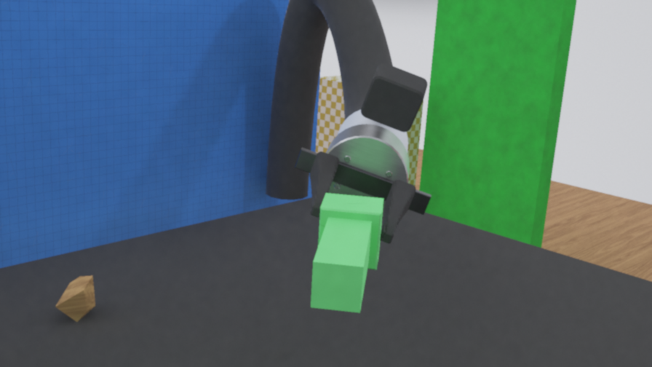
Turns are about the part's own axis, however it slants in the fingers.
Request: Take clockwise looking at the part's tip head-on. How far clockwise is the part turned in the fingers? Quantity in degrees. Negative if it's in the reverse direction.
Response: -16
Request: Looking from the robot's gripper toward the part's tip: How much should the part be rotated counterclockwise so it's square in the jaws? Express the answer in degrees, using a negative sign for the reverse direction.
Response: 16
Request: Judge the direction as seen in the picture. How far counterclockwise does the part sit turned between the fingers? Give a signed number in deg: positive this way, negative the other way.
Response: 16
